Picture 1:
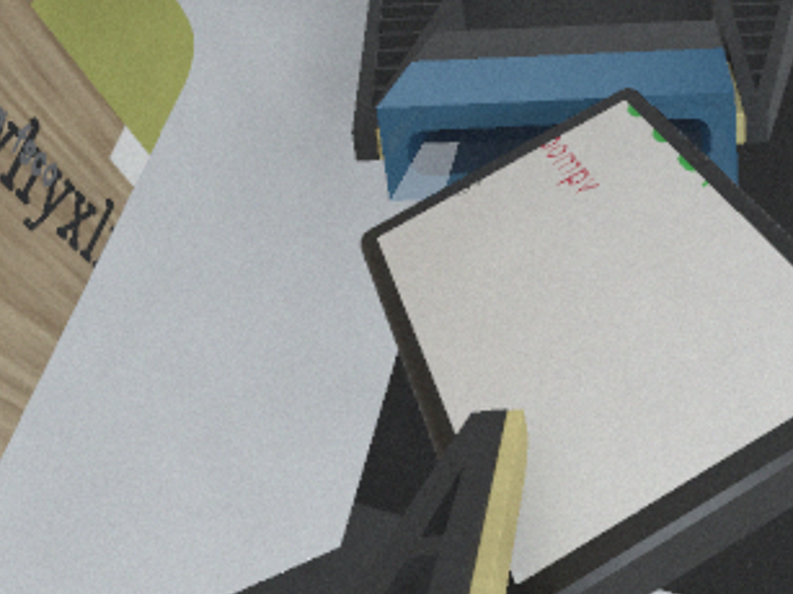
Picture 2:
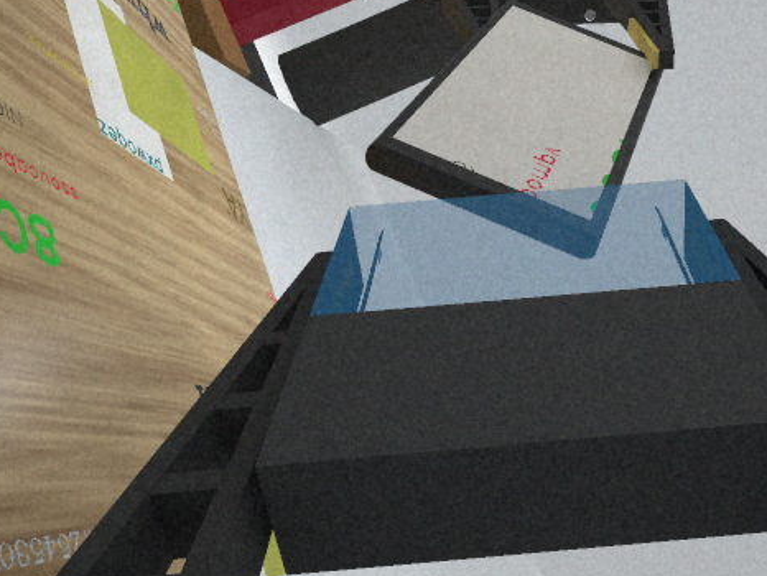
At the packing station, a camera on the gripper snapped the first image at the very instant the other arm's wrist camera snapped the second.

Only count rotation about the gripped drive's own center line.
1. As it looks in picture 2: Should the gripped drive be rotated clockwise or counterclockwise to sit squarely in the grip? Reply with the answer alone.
Counterclockwise
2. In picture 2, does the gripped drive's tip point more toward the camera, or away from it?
Toward
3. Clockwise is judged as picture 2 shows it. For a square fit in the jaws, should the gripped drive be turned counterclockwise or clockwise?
Counterclockwise
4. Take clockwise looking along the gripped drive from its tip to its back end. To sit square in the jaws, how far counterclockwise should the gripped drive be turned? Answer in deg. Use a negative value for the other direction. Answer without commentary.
18
